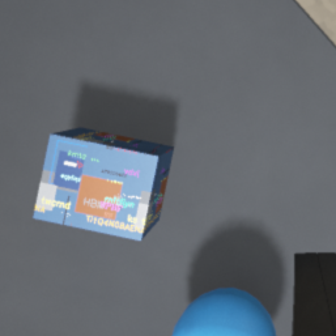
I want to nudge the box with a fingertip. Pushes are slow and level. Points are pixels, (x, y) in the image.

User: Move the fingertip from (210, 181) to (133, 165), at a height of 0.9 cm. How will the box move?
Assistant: It slides, and turns counterclockwise by about 15° (seen from above).
